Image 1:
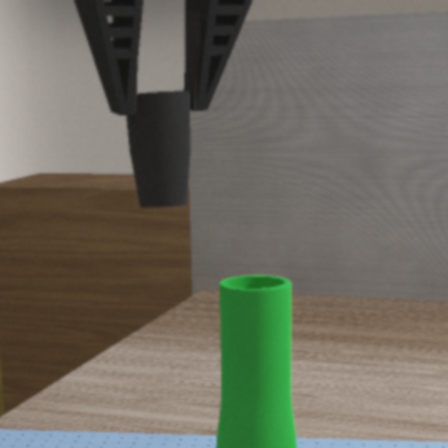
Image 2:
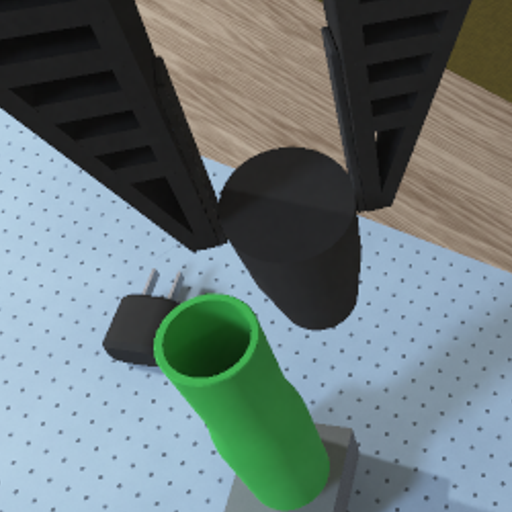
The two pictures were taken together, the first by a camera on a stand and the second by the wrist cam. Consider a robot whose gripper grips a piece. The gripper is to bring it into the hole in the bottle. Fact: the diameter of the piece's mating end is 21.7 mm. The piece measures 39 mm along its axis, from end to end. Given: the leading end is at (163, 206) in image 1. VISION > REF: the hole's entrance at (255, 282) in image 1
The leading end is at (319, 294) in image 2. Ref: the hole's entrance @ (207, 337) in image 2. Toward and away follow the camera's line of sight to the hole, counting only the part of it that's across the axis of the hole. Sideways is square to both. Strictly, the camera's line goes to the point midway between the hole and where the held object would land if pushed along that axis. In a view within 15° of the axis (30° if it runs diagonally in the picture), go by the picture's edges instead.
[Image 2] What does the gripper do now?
Swing the piece's back end 2° right and 5° away from the camera, pivoting on its leading end. Shift the piece 27.1 mm left and 18.7 mm away from the camera. Then guide it straight in.
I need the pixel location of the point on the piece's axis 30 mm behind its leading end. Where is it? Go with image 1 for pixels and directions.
(158, 119)
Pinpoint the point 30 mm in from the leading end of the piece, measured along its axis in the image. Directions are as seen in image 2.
(296, 227)
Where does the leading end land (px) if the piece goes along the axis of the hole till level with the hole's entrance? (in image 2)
(335, 351)
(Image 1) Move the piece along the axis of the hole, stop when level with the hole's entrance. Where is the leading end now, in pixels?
(166, 287)
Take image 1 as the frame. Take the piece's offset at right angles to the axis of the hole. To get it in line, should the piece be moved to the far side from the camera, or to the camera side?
To the far side from the camera, 5.4 mm.
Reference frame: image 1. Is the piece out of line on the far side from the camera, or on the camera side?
On the camera side, 5.4 mm.
